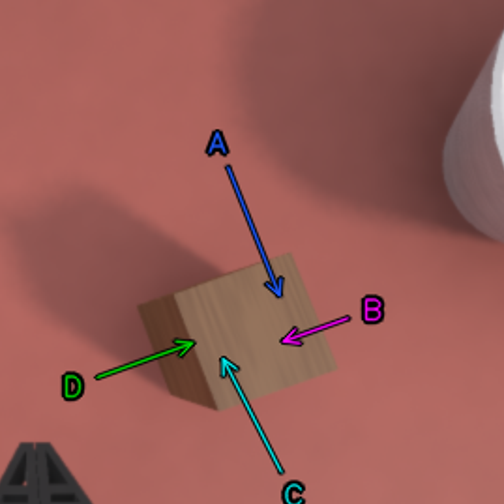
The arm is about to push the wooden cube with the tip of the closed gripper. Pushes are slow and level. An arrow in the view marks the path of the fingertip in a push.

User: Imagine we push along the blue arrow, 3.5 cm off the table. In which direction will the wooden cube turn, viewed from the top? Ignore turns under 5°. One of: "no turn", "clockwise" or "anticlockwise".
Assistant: clockwise
